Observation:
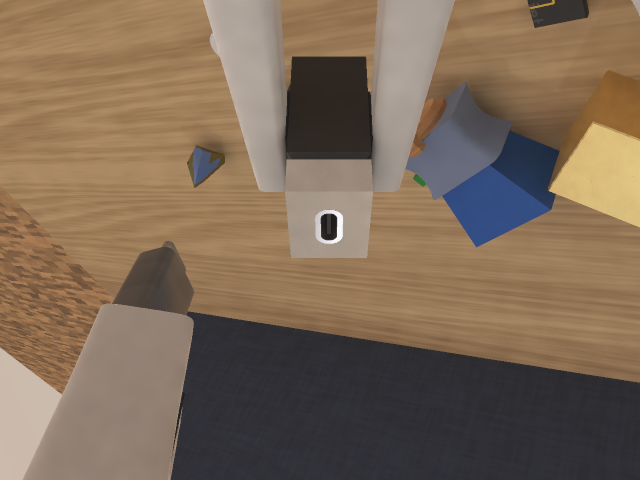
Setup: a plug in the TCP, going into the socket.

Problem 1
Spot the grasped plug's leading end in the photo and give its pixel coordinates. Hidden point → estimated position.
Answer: (174, 257)

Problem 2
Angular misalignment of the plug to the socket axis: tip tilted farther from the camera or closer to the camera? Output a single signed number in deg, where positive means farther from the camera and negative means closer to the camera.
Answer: 26

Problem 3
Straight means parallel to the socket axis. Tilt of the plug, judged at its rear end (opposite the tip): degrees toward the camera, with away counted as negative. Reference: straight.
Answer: 26°

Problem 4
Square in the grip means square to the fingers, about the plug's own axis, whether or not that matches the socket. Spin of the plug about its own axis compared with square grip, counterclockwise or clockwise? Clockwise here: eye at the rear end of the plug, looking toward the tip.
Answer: Counterclockwise

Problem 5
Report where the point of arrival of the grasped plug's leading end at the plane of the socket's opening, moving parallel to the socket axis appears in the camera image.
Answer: (176, 249)

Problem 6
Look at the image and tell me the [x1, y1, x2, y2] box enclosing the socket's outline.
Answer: [320, 213, 337, 240]

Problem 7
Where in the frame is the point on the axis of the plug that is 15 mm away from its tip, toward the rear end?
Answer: (156, 297)

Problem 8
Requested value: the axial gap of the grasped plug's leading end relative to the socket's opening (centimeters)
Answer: 0.21 cm

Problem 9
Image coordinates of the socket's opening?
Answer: (329, 227)

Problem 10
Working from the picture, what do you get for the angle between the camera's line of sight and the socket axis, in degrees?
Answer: 53 degrees

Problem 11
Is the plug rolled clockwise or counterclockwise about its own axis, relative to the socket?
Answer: Counterclockwise

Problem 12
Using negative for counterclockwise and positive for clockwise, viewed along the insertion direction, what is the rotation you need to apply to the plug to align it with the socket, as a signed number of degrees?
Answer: +17°

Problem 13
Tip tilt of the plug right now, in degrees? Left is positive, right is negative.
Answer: -4°

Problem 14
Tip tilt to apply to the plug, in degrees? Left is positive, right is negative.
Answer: +4°

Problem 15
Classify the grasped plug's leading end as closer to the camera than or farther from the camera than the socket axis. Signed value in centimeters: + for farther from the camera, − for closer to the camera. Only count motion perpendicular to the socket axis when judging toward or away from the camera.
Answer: 1.25

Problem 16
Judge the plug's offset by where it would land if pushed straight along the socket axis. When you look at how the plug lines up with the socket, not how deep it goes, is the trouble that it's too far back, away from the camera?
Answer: Yes
